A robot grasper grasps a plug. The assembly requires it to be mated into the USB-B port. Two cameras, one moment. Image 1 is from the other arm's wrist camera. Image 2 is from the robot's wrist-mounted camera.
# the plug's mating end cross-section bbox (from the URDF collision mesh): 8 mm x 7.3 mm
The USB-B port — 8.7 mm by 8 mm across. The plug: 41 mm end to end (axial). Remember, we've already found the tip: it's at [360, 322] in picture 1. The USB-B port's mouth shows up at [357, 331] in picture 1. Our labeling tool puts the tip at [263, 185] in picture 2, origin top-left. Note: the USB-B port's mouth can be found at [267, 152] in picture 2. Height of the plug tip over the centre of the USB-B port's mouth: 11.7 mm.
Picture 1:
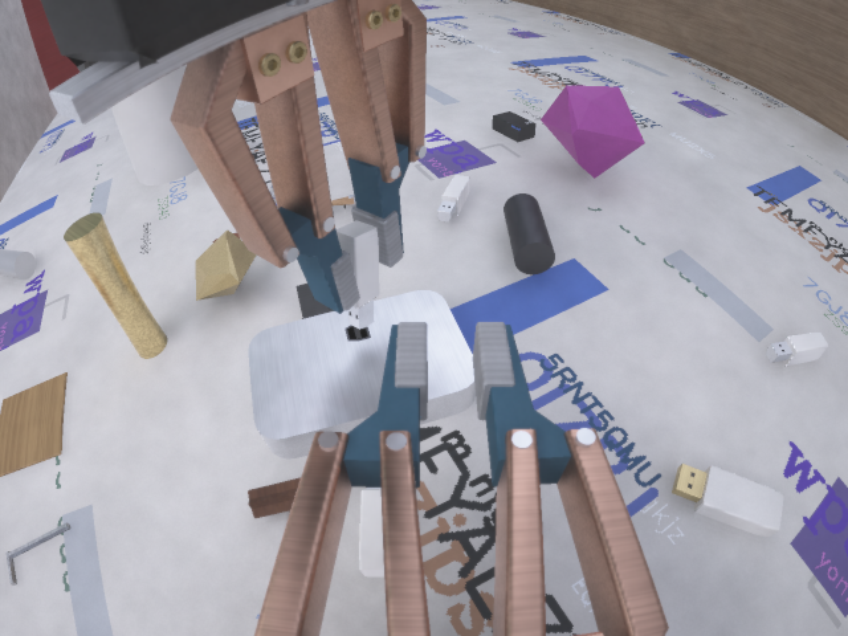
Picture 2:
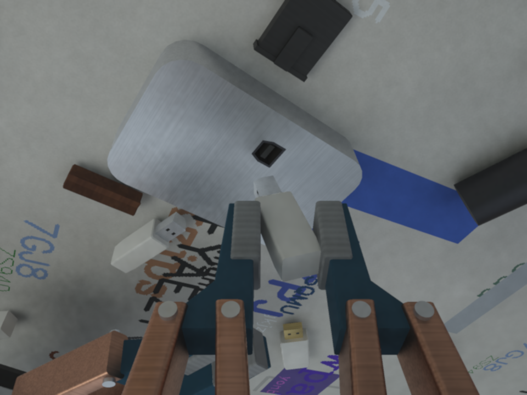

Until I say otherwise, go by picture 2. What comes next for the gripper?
Tilt the plug's rear end 12 degrees left and 2 degrees away from the camera, pivoting on its tip. Turn it 36 degrees clockwise, as seen from its rear end. Shift the plug 3 mm right and 6 mm towards the camera. Then push it straight in.
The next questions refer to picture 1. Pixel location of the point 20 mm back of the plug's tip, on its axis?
[358, 279]
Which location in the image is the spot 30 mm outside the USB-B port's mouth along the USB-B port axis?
[346, 279]
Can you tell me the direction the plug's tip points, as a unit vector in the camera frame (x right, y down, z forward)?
[-0.03, 0.81, 0.58]
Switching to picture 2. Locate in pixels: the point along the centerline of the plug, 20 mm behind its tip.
[279, 220]
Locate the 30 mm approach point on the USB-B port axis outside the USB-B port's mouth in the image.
[274, 206]
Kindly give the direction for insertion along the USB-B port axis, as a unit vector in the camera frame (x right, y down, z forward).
[-0.07, -0.66, 0.75]
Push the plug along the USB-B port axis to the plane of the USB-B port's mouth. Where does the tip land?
[261, 166]
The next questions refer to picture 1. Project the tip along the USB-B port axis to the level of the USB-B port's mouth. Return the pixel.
[364, 341]
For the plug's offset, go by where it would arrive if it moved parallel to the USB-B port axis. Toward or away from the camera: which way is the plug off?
Toward the camera
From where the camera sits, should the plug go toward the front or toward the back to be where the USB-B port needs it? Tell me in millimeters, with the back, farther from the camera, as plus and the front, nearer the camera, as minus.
+6 mm
